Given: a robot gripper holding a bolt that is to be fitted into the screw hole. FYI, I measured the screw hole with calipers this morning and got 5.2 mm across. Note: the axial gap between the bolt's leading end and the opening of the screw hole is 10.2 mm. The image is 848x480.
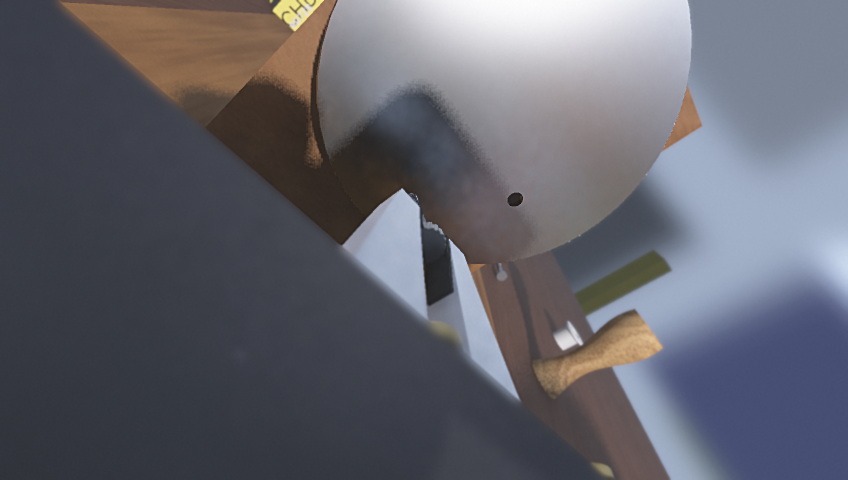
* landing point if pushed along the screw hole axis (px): [410, 184]
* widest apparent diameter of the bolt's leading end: 14 px
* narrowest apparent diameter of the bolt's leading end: 13 px
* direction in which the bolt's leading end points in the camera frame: [-0.16, -0.49, 0.86]
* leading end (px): [410, 199]
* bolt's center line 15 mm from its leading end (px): [418, 223]
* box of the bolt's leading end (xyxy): [404, 193, 417, 205]

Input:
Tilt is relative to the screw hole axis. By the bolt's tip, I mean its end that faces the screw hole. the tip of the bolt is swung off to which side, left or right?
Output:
left

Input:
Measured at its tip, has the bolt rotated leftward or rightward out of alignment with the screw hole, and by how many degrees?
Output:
Leftward, 7°
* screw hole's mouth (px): [515, 199]

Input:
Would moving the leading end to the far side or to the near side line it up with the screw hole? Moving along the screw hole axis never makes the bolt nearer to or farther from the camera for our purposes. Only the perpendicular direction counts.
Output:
far side

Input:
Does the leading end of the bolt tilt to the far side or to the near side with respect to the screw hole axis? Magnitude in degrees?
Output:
far side, 1 degree
